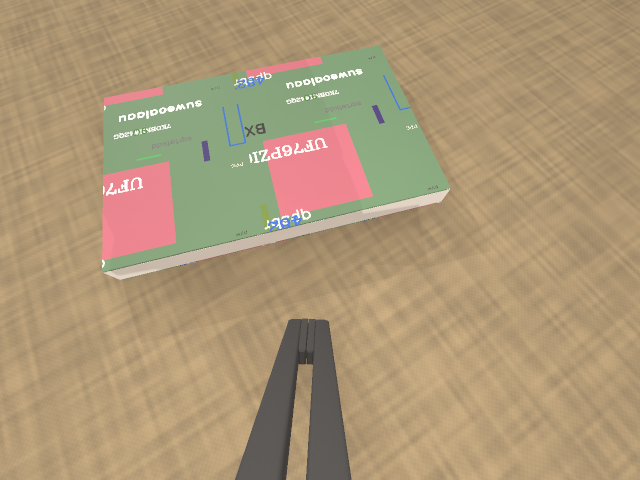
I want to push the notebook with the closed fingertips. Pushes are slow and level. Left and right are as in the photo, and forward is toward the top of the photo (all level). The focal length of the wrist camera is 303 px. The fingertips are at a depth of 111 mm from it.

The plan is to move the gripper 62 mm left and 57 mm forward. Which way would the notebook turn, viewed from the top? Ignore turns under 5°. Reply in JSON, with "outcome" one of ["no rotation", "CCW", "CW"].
{"outcome": "CW"}

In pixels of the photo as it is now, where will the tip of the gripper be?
(168, 190)

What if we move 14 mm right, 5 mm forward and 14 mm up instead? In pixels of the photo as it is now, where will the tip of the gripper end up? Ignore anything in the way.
(348, 303)

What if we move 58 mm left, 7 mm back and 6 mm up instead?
(136, 342)

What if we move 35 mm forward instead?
(310, 236)
